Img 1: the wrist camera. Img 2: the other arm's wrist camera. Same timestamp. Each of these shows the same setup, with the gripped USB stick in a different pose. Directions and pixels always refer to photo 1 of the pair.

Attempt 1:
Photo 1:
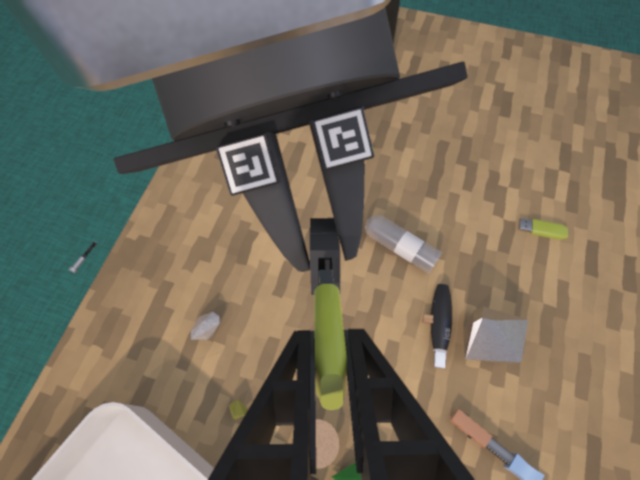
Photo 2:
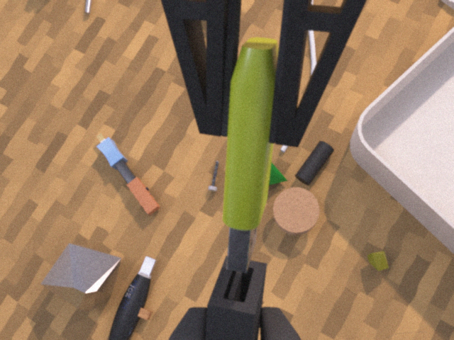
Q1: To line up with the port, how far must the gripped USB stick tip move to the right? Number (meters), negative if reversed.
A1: 0.0000
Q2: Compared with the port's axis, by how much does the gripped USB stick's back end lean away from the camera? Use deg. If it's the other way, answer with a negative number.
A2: 0
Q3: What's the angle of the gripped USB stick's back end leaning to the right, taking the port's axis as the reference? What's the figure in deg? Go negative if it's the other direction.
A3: 0
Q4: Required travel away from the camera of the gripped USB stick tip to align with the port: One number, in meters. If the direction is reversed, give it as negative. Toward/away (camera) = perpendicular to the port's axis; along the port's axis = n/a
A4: 0.0000
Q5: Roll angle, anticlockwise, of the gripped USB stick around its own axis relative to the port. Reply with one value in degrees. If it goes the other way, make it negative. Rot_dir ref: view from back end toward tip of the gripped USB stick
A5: 0
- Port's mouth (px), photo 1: (325, 272)
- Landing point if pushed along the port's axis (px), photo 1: (325, 272)
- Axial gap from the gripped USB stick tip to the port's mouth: 0.0078 m

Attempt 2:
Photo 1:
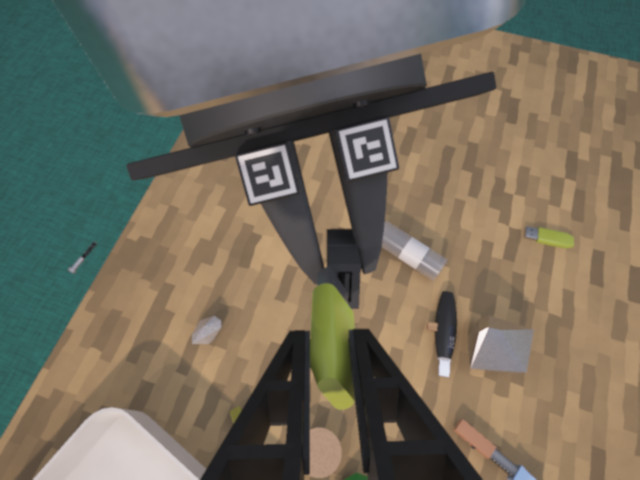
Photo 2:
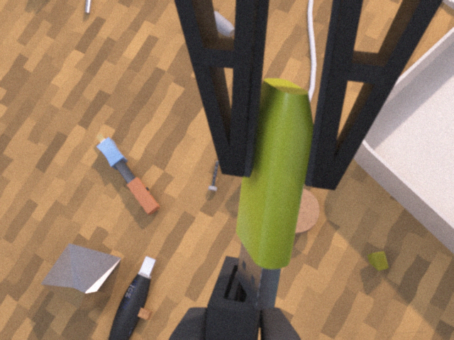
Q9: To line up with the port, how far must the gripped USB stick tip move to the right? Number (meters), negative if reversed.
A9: +0.0038
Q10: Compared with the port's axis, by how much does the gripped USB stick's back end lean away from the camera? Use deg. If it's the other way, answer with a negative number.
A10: +2
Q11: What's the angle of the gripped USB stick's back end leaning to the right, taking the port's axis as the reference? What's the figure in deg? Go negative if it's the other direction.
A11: -2
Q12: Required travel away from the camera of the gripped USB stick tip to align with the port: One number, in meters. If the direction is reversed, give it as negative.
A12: +0.0034
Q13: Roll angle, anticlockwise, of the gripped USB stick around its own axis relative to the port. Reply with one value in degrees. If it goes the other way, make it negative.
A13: +32
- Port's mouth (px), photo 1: (344, 287)
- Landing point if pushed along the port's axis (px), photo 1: (332, 279)
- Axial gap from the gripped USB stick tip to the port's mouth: 0.0009 m

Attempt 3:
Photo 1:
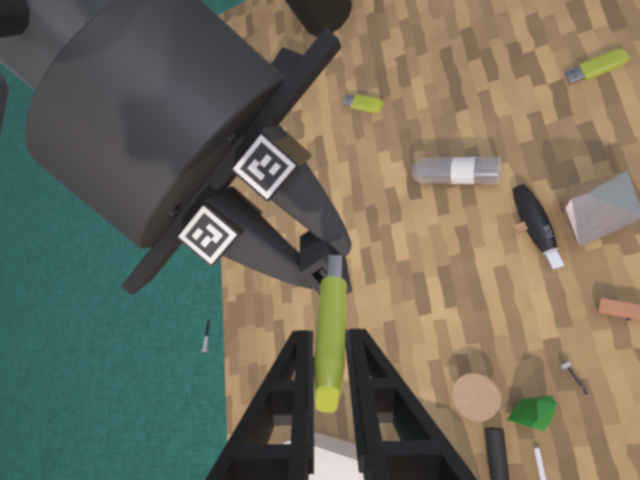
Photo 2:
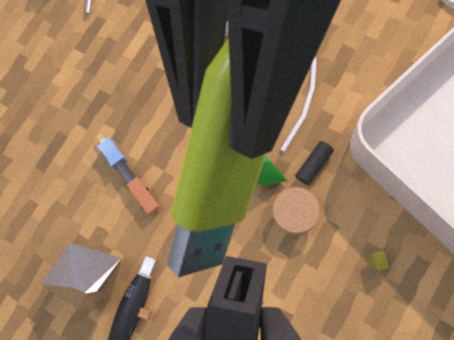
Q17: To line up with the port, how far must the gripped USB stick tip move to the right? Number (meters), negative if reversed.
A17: -0.0032
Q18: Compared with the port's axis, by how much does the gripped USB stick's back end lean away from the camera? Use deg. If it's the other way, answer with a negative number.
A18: +9
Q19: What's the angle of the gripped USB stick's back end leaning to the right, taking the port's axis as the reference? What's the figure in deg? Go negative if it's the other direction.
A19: -7
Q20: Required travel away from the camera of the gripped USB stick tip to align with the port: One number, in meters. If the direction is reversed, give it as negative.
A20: +0.0115
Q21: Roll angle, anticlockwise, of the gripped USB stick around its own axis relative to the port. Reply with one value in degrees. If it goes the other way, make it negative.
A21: -38
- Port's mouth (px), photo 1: (326, 282)
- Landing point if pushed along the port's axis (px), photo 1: (332, 254)
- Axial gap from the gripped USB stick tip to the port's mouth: 0.0095 m

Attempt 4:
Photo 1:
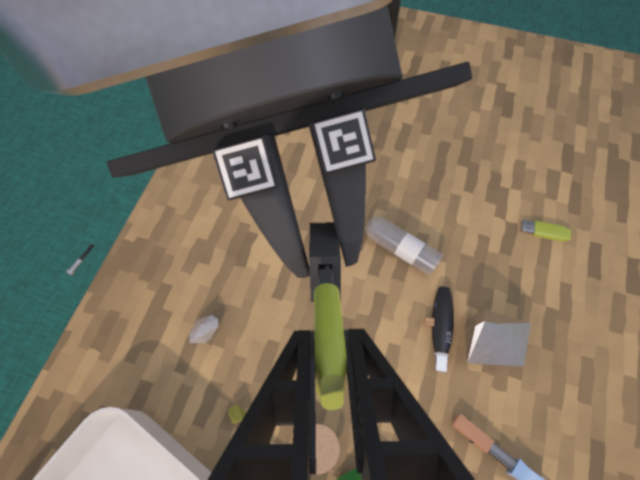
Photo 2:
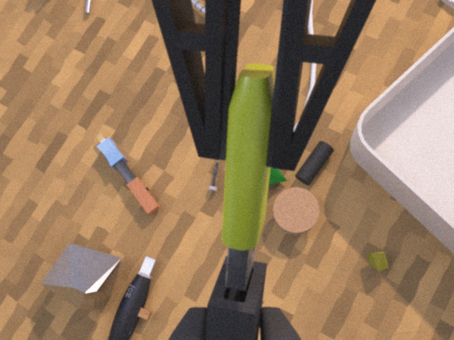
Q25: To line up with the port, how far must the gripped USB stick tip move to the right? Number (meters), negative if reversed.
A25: +0.0001
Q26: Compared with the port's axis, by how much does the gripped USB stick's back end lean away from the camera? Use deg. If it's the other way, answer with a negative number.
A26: 0
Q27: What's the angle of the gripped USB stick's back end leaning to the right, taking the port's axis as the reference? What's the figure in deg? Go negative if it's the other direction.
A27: 0
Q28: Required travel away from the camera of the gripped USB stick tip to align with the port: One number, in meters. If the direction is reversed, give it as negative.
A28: -0.0002
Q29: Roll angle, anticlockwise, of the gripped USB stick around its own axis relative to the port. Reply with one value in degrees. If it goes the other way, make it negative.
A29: 0
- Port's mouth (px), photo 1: (325, 279)
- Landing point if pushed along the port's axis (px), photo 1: (325, 280)
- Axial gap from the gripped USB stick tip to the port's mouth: 0.0027 m
